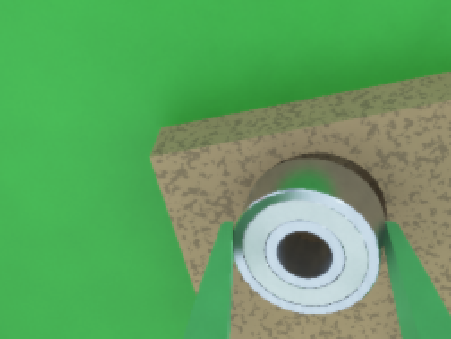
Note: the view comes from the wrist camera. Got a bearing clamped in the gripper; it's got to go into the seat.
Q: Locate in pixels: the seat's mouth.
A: (316, 214)
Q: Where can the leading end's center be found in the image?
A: (314, 220)
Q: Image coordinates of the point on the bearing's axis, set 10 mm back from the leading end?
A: (306, 247)
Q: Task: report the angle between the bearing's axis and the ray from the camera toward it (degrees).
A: 34°
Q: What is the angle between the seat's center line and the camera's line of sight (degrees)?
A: 33°
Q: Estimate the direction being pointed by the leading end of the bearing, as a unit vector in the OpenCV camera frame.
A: [0.22, -0.43, 0.88]
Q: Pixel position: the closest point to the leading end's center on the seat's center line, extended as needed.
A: (317, 225)
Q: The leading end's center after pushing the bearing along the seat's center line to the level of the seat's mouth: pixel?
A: (313, 209)
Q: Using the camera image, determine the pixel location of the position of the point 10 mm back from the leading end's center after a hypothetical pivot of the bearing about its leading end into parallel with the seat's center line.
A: (314, 248)
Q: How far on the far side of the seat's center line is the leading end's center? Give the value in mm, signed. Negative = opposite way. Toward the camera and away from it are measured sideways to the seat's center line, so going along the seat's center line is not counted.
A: -1
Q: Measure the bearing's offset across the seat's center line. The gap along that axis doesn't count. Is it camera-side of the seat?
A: Yes.
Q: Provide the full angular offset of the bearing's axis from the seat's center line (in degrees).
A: 9°
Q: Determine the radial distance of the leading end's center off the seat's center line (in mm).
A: 1 mm
